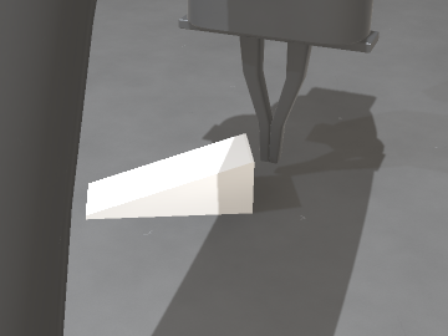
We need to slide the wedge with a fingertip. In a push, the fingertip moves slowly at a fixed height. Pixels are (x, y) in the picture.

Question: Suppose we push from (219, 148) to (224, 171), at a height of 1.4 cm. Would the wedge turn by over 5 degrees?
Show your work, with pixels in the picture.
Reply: In the picture, it goes mostly down.
The center of mass is at (190, 182).
The push's line passes right of the center of mass.
Pushing down, right of the center of mass, turns it clockwise.
Answer: Yes
